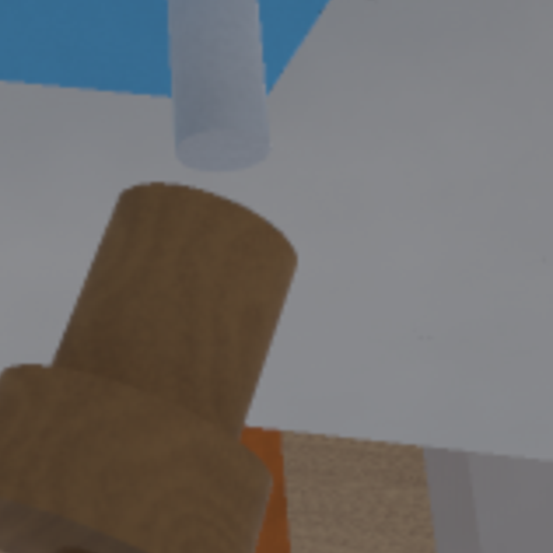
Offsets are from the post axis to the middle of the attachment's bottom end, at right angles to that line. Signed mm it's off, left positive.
1.8 mm
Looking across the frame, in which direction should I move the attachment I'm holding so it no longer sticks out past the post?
To the right.
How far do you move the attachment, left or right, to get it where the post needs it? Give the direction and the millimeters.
1.8 mm right
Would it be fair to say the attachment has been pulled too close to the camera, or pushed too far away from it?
pulled
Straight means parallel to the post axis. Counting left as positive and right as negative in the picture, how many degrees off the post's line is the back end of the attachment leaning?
22°
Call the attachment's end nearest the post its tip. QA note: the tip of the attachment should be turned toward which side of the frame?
Left
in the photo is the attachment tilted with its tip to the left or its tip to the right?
right
